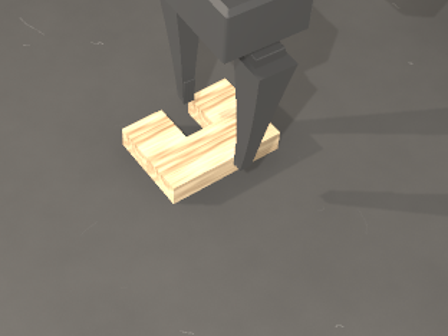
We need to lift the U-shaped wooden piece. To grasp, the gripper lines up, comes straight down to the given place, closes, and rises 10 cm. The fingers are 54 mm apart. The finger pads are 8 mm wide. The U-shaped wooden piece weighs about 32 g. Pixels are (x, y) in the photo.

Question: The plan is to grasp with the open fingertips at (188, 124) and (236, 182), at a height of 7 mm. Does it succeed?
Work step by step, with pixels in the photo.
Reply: Way in: clear.
The fingers overlap it by 7 mm from their tips.
Width at the pads: 28 mm
Once gripped, the pads press on it head-on.
Weight: about 32 g
Center of mass: (202, 140), 13 mm horizontally from the middle of where it's gripped
The pads can hold that.
Answer: Yes
